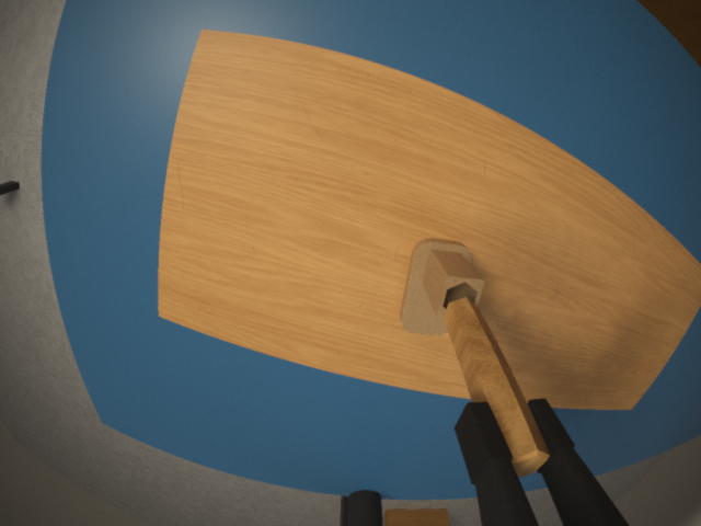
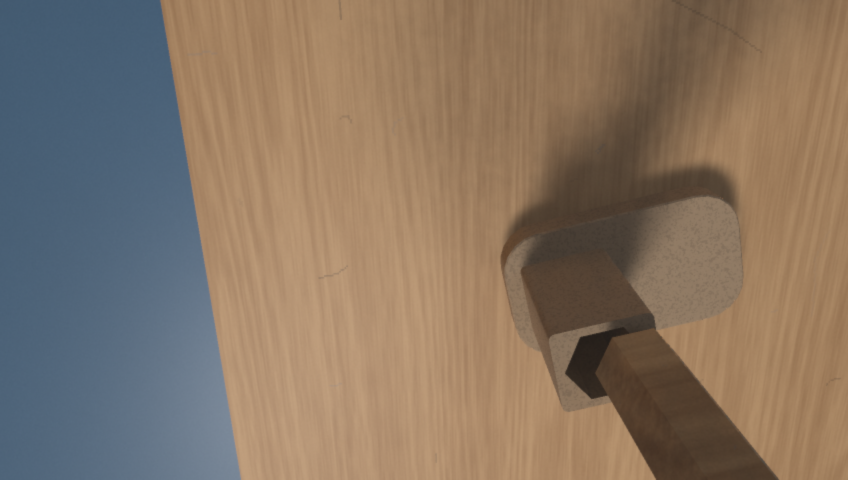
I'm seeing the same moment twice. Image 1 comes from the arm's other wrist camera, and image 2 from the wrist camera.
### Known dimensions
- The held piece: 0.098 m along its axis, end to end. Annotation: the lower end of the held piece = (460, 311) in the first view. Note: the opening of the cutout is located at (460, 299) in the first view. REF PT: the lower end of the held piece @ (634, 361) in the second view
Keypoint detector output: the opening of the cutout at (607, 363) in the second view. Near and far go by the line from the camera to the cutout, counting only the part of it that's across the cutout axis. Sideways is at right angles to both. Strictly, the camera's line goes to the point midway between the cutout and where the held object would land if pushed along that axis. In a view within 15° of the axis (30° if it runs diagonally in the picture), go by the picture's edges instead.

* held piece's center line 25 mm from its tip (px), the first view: (472, 339)
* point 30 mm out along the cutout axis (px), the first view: (478, 329)
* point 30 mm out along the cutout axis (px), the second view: (648, 440)
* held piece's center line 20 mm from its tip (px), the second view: (668, 410)
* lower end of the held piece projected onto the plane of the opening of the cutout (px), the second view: (631, 355)
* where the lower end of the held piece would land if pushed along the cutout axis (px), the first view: (458, 308)
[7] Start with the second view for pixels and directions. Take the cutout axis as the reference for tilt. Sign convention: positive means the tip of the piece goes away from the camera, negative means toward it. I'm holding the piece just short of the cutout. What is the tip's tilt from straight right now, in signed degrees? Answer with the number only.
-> -1.8
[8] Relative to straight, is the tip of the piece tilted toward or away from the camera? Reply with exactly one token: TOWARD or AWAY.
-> TOWARD
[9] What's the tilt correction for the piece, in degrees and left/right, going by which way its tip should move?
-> 2.2° right
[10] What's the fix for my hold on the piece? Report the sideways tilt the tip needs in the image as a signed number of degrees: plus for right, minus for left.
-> 2.2°
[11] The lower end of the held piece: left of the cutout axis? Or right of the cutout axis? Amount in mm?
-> 6 mm right
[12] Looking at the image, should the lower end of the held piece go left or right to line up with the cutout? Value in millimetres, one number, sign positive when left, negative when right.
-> 6
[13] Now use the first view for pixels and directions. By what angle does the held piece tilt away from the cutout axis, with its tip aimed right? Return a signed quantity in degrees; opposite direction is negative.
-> 2.5
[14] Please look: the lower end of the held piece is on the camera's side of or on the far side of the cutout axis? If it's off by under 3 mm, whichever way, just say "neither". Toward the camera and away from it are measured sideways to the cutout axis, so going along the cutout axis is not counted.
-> far side
